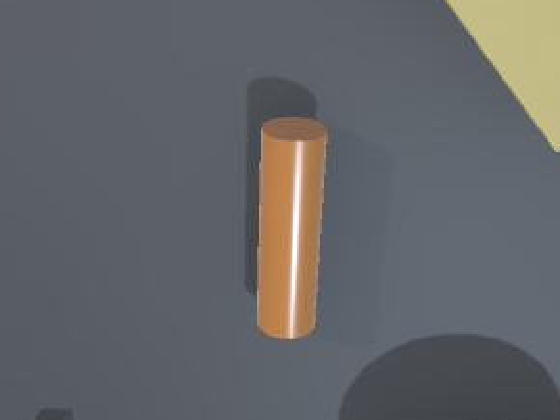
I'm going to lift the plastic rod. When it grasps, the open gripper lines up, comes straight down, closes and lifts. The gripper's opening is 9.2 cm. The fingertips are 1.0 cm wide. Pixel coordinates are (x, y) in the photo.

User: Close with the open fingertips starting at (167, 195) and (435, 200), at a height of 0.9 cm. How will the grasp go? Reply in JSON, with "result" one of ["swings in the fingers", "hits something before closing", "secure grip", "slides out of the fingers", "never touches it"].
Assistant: {"result": "secure grip"}
